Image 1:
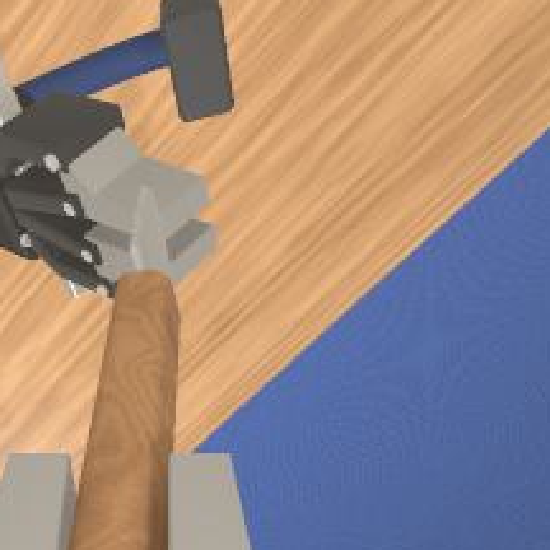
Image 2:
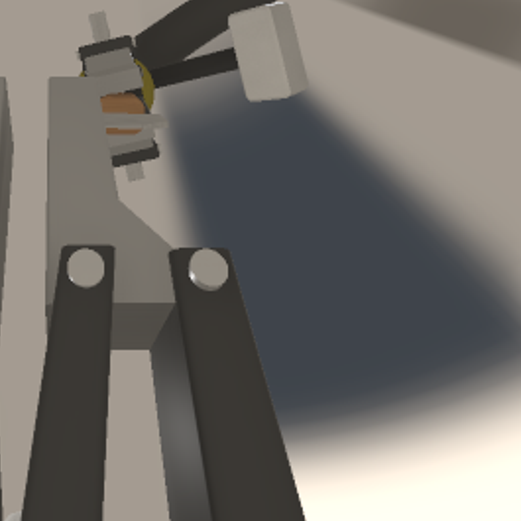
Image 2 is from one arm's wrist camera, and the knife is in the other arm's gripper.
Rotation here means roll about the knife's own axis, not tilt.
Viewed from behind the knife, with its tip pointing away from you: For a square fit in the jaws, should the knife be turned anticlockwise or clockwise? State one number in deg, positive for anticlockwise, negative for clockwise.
-14
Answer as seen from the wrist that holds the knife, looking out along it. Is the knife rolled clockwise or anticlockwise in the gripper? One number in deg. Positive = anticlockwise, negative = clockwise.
14
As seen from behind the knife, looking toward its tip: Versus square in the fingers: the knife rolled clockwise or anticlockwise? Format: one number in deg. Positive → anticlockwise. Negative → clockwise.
14
